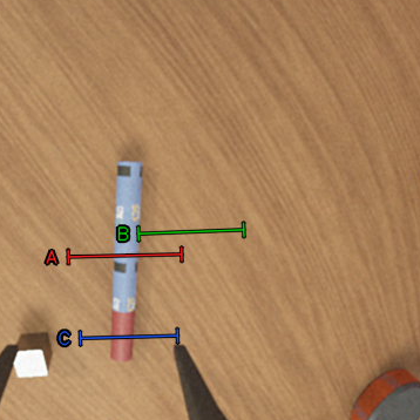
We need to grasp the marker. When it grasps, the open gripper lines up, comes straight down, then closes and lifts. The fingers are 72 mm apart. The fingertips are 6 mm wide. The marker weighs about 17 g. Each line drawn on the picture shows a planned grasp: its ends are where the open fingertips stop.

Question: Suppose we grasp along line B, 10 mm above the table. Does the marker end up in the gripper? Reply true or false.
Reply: false
